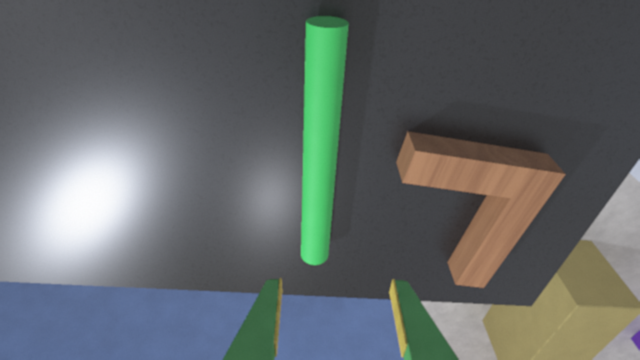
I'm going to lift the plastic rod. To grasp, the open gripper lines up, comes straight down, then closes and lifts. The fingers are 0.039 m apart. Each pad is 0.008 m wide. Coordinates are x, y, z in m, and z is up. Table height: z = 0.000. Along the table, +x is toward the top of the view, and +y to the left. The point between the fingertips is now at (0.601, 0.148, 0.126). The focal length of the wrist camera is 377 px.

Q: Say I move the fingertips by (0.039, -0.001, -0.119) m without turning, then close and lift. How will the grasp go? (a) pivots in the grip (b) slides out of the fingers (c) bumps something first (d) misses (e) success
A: e

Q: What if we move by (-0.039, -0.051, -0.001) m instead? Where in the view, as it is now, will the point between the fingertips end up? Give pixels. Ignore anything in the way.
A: (454, 338)

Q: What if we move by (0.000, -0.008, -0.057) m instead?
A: (347, 185)
